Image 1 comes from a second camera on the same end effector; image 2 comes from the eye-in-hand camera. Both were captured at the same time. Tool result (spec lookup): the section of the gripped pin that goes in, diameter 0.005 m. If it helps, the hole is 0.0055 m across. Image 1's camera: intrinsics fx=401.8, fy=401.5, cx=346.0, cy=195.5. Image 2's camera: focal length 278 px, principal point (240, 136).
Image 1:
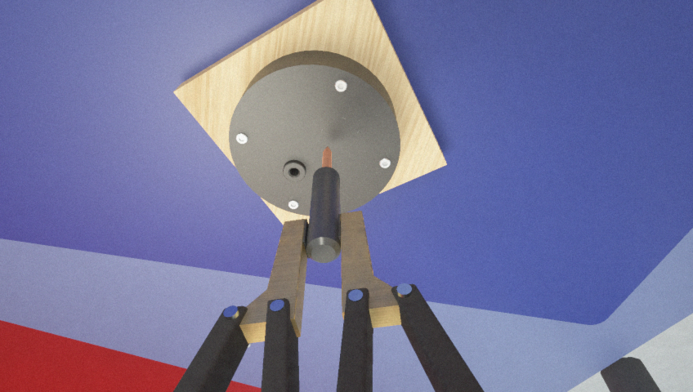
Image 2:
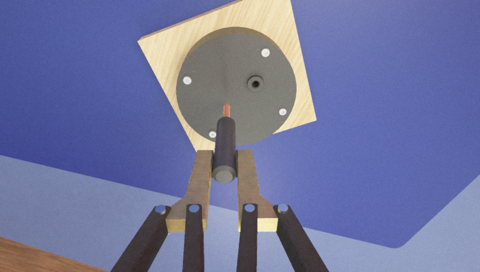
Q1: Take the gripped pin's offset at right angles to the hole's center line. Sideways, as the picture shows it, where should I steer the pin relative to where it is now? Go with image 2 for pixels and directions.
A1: Further right
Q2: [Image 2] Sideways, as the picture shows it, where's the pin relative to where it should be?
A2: Too far left
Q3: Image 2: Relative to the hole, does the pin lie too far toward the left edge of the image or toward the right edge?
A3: It lies too far toward the left edge.
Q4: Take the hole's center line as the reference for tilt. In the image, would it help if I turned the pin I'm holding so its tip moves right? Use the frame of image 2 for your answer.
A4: No
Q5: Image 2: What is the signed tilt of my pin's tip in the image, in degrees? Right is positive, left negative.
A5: 2°
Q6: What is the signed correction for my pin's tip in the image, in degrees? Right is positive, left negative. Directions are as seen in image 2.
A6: -2°
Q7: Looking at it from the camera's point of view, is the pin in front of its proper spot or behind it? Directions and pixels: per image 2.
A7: behind
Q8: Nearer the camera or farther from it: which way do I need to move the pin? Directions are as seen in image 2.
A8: Nearer the camera.
